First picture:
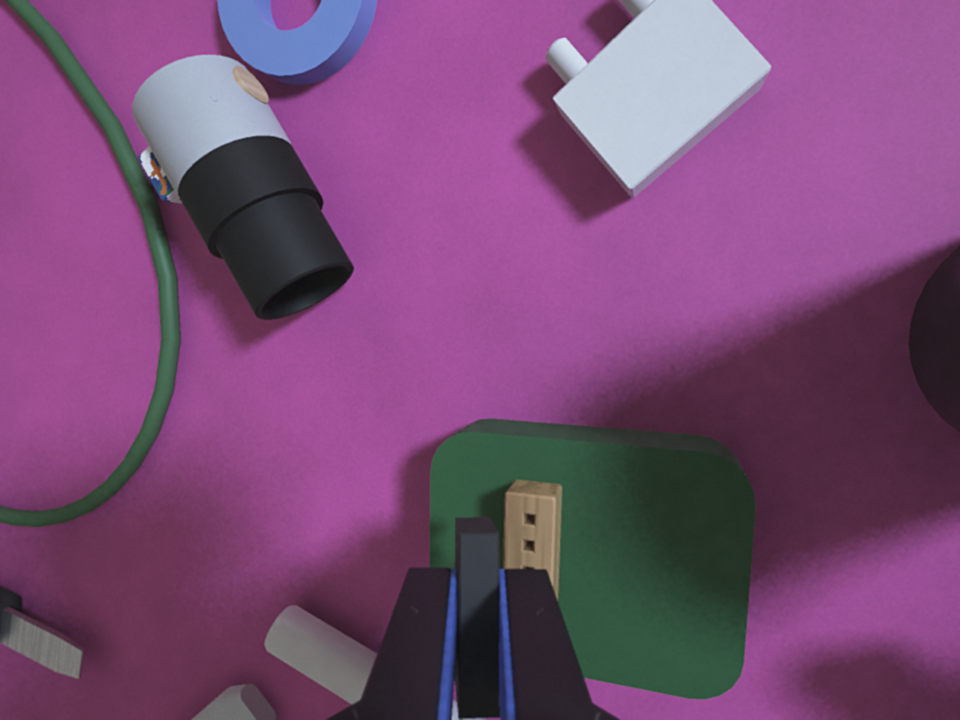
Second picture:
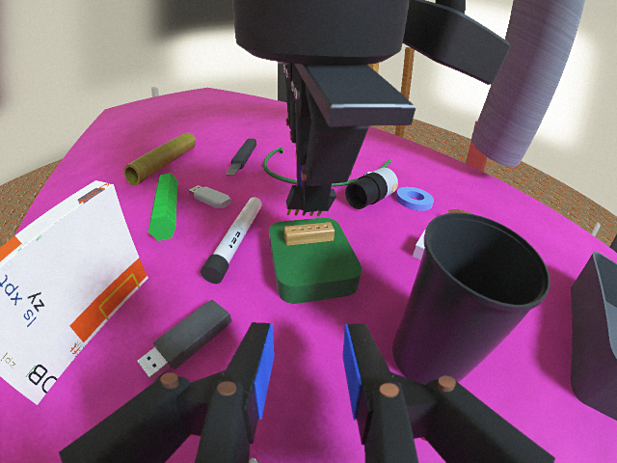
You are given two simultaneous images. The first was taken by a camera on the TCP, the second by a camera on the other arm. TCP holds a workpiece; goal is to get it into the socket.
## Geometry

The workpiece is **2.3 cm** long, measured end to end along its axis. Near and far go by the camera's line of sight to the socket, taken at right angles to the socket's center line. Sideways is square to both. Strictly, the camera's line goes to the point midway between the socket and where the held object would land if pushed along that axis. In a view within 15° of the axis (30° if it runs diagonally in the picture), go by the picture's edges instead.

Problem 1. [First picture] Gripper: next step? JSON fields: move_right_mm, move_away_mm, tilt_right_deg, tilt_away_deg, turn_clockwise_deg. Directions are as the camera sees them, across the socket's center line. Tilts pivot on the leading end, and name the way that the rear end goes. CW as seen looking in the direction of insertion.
{"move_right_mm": 8.3, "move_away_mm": -6.1, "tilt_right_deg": -13, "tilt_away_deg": 21, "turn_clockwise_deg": 2}

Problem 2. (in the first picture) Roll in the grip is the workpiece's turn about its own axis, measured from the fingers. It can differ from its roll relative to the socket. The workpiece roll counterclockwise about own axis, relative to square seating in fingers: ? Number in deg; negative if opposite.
1

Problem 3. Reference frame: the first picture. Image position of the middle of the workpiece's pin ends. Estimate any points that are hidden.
[469, 582]

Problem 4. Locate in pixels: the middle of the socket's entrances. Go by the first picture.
[527, 572]

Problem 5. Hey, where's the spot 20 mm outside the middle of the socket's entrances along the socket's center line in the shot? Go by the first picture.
[500, 630]

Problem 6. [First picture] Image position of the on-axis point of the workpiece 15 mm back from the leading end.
[475, 608]

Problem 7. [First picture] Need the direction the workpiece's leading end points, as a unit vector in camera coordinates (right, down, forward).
[-0.08, 0.10, 0.99]

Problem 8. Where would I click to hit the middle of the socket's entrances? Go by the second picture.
[309, 228]

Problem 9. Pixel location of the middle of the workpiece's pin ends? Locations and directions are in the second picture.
[303, 214]

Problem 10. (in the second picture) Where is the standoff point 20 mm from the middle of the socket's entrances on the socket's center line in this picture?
[310, 199]

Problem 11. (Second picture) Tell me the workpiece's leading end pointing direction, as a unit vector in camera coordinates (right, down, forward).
[-0.31, 0.57, 0.76]

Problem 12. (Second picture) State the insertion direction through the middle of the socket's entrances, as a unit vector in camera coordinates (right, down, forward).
[-0.03, 0.82, 0.58]

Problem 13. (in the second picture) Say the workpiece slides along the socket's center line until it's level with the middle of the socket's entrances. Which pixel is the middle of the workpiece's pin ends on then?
[303, 219]

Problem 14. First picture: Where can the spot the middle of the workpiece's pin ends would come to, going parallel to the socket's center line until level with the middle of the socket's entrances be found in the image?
[474, 574]

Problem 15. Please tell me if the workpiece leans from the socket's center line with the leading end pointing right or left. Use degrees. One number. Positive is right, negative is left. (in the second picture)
-16

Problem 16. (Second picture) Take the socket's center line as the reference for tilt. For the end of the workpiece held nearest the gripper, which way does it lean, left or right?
right
